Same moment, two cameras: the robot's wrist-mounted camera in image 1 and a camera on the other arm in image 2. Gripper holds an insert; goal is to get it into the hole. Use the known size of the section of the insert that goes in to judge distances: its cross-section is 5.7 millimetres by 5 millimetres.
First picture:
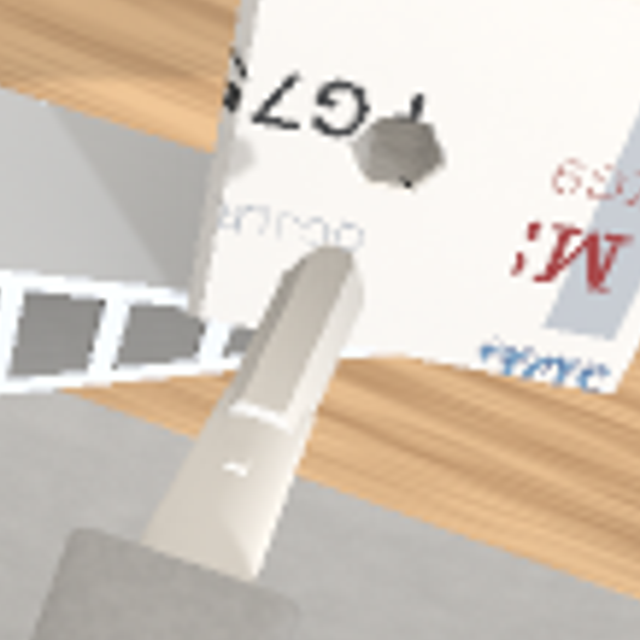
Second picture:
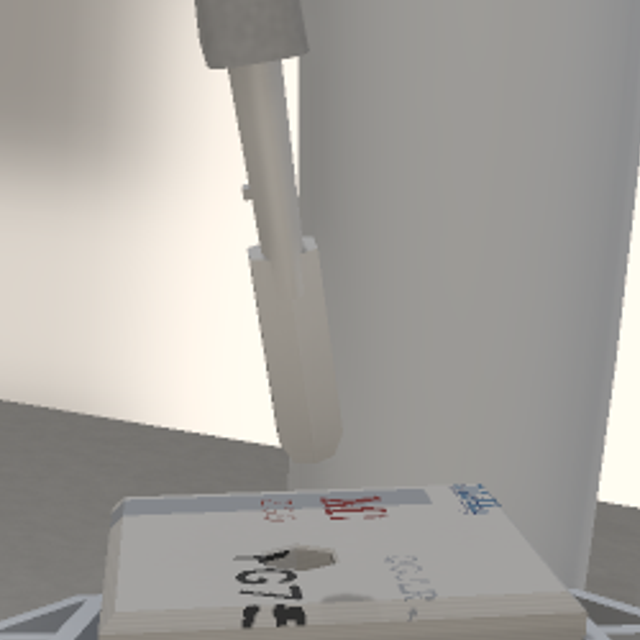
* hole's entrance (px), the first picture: [395, 155]
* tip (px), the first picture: [333, 266]
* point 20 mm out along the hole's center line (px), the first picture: [348, 394]
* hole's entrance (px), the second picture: [299, 557]
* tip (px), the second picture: [312, 454]
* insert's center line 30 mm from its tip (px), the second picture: [253, 59]
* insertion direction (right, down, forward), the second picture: [0.01, 0.95, 0.32]
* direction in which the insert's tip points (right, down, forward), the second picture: [0.14, 0.86, 0.48]
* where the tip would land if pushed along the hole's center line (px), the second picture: [314, 566]
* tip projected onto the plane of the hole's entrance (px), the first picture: [355, 159]

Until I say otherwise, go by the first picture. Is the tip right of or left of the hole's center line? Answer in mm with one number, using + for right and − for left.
-2.6

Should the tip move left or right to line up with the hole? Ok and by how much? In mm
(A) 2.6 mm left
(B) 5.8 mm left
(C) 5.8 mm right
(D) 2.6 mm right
D

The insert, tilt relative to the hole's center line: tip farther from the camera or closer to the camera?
farther

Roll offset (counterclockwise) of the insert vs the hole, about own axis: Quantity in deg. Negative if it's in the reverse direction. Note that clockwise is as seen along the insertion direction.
0

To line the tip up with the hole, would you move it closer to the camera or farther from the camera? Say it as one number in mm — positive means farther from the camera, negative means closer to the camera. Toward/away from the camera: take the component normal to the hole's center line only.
-0.8

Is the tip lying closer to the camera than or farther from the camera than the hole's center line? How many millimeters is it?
farther, 0.8 mm
